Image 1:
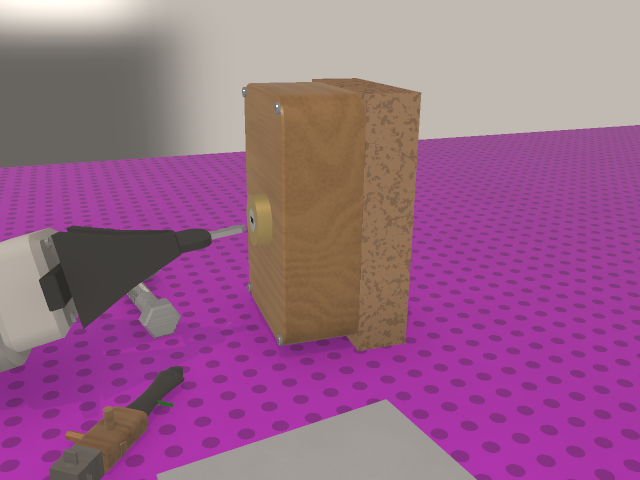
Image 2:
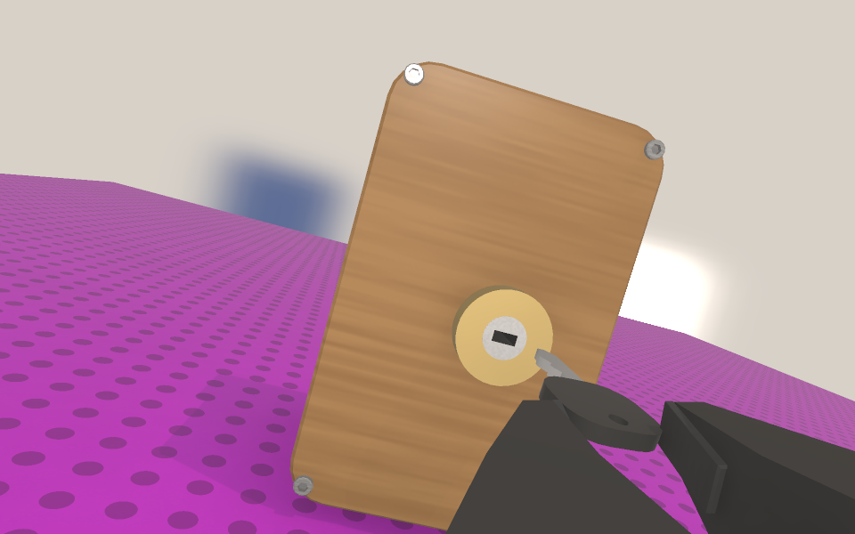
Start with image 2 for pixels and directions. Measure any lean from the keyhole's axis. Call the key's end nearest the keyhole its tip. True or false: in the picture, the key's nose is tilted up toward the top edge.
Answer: True
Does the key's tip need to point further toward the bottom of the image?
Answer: Yes
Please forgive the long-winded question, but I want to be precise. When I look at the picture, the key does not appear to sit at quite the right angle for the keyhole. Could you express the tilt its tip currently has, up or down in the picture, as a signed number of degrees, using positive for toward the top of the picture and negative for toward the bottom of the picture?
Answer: +7°
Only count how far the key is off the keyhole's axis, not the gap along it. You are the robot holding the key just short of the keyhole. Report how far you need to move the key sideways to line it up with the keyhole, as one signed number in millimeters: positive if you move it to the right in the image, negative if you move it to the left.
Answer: -7.9 mm
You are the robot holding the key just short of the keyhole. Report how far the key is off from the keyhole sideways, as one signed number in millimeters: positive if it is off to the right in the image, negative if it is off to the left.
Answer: +7.9 mm
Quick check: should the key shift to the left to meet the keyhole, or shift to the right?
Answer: It should shift to the left.
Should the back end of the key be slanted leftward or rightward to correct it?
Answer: It should be slanted leftward.
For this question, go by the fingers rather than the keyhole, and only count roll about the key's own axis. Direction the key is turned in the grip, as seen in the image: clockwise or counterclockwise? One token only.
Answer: clockwise
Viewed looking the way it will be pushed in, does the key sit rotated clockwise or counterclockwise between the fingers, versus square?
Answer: clockwise
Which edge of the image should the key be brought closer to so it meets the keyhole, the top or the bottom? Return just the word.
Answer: top
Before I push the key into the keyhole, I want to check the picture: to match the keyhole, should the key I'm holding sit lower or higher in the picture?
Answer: higher
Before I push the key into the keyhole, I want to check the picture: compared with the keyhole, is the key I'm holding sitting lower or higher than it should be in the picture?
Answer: lower
